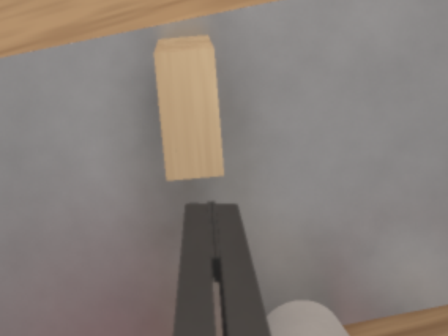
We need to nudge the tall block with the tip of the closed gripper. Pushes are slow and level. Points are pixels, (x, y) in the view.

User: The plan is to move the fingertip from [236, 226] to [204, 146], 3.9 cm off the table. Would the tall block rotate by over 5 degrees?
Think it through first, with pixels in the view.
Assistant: In the view, it goes mostly up.
The center of mass is at [188, 102].
The push's line passes through the center of mass.
Pushing up, through the center of mass, slides it with almost no turn.
Answer: No
